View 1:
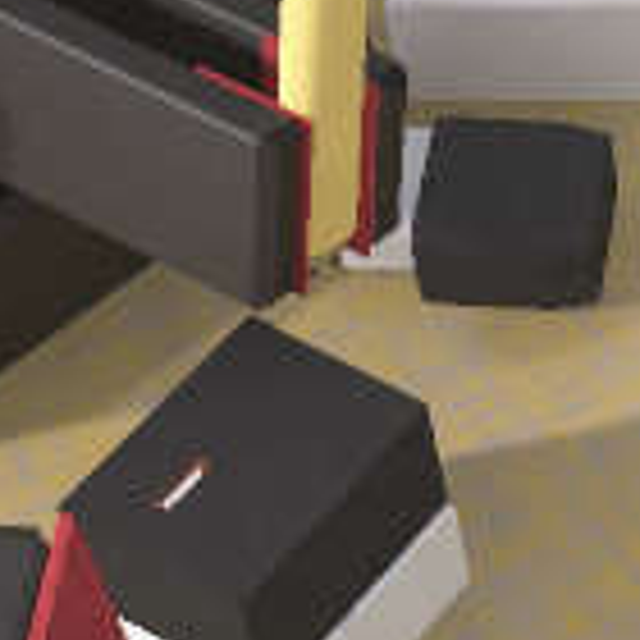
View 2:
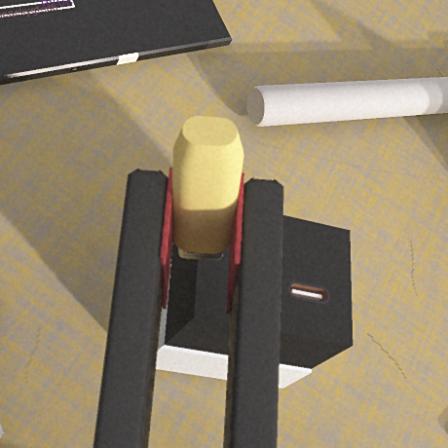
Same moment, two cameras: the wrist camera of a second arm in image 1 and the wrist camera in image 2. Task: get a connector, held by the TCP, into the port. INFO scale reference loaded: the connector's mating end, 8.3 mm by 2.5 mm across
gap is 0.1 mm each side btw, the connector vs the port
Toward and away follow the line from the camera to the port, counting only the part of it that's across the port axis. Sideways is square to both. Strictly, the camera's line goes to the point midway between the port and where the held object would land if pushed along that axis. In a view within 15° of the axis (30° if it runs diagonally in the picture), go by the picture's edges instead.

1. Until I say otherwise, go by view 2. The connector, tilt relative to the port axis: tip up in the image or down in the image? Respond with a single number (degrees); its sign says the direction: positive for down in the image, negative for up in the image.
13

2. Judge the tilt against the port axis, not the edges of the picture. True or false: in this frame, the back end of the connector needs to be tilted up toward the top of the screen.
False

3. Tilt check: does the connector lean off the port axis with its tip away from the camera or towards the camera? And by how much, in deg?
away, 12°

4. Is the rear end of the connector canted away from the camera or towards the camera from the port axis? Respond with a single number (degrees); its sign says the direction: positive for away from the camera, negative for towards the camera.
-12

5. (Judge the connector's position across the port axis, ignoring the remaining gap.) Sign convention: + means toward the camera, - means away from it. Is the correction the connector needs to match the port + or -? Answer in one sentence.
The correction is -.

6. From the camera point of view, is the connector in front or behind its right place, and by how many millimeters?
In front, 17.8 mm
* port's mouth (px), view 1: [180, 484]
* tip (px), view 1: [313, 287]
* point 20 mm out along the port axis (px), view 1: [141, 368]
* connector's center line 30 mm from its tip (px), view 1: [322, 54]
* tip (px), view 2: [200, 253]
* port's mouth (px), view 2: [309, 292]
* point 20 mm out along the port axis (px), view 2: [358, 256]
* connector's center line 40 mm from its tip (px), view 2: [209, 138]
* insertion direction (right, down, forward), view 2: [-0.38, 0.41, 0.83]
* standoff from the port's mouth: 8.1 mm
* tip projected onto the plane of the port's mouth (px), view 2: [186, 269]
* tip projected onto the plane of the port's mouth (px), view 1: [325, 334]
